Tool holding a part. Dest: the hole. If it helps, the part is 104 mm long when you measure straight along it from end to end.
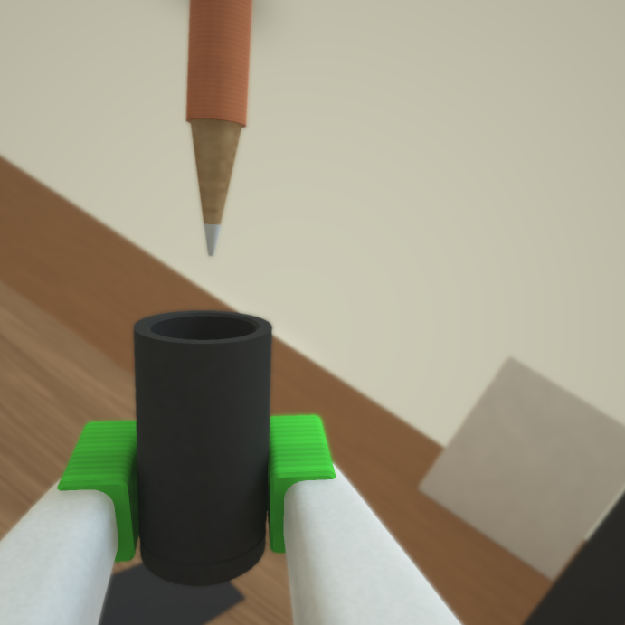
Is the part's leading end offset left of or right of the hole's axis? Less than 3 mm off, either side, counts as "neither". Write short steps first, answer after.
Leading end at (210, 256), hole at (204, 325)
Gap along the axis ≈ 10.1 mm
Pushed straight in, it lands at (210, 324)
Its miss has a component of 6.5 px right
Scale that way ≈ 6.86 px/mm
Offset = 6.5 / 6.86 = 0.9 mm
=> neither
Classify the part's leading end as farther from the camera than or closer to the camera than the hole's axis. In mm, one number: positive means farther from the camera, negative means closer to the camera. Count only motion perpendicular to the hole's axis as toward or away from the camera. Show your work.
Leading end at (210, 256), hole at (204, 325)
Gap along the axis ≈ 10.1 mm
Pushed straight in, it lands at (210, 324)
Its miss has a component of 0.3 px farther from the camera
Scale that way ≈ 1.65 px/mm
Offset = 0.3 / 1.65 = 0.2 mm
=> 0.2
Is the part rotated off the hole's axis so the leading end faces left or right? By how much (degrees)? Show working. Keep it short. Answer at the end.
Leading end at (210, 256)
30 mm back along its center line: (220, 31)
If it were straight, that would be at (211, 27)
The difference has a component of 8.5 px right
At about 7.64 px/mm, that's 8.5 / 7.64 = 1.1 mm
Its tail end leans asin(1.1 / 30) = 2° that way, so its leading end points left
=> left, 2 degrees
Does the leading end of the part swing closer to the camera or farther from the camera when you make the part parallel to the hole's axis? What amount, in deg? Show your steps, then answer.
Leading end at (210, 256)
30 mm back along its center line: (220, 31)
If it were straight, that would be at (211, 27)
The difference has a component of 3.0 px farther from the camera
At about 1.89 px/mm, that's 3.0 / 1.89 = 1.6 mm
Its tail end leans asin(1.6 / 30) = 3° that way, so its leading end points closer to the camera
=> farther, 3 degrees
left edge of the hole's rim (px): (150, 324)
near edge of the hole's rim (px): (203, 338)
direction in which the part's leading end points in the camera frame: [-0.07, 0.98, 0.19]
